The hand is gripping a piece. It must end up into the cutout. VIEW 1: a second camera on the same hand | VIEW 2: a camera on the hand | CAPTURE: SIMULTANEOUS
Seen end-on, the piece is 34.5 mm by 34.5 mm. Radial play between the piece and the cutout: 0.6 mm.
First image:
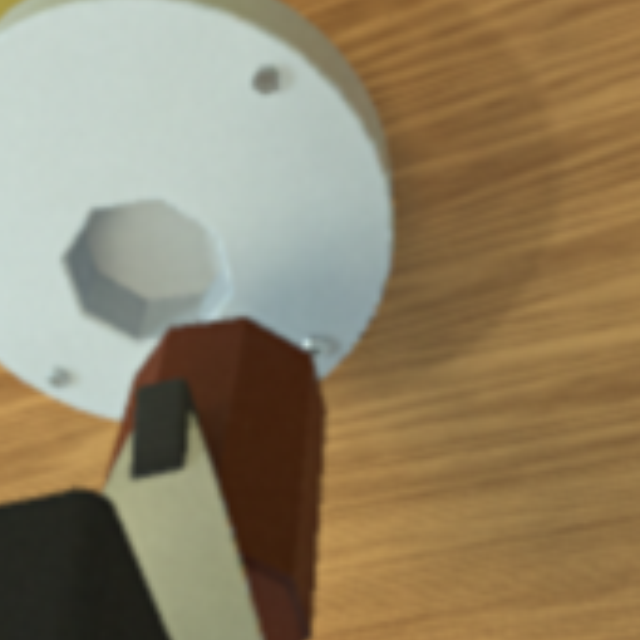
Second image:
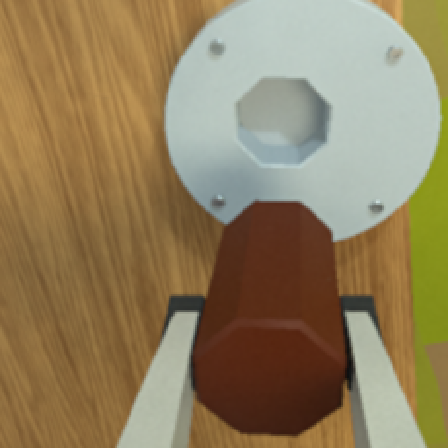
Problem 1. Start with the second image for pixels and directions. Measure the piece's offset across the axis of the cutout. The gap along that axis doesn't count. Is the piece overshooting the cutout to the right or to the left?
left
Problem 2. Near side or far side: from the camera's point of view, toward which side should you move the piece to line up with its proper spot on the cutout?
Near side
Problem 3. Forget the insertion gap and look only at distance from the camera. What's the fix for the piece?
Move it toward the camera.
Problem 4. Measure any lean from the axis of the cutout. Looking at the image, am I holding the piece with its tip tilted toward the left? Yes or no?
No
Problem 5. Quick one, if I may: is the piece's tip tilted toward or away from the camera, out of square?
Away
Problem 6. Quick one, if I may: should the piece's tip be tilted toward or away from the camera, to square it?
Toward
